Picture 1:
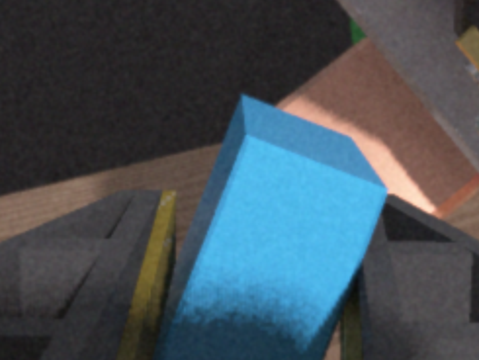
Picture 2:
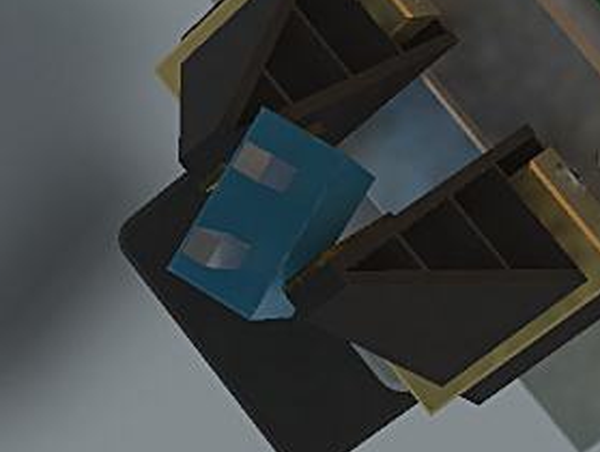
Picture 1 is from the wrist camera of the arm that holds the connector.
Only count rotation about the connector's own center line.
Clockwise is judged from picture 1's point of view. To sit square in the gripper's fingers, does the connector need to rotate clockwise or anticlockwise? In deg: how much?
20° anticlockwise
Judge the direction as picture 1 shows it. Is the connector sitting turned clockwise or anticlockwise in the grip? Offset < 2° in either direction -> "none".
Clockwise
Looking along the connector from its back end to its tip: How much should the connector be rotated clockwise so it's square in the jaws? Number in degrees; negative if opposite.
-20
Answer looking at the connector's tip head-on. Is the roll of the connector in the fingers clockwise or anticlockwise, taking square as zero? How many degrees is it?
20° anticlockwise
